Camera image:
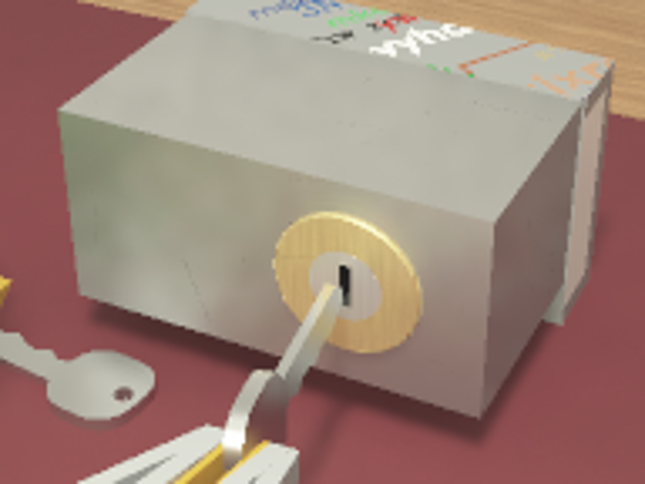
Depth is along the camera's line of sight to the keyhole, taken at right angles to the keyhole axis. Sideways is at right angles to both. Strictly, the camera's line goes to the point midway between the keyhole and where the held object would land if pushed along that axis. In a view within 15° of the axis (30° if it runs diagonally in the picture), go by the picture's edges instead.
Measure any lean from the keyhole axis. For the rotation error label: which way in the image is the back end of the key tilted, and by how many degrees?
Right, 6.7°
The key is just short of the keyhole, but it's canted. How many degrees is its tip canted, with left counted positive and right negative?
+6.7°
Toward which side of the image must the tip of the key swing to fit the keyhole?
Right
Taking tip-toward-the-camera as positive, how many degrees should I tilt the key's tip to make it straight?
4.7 degrees
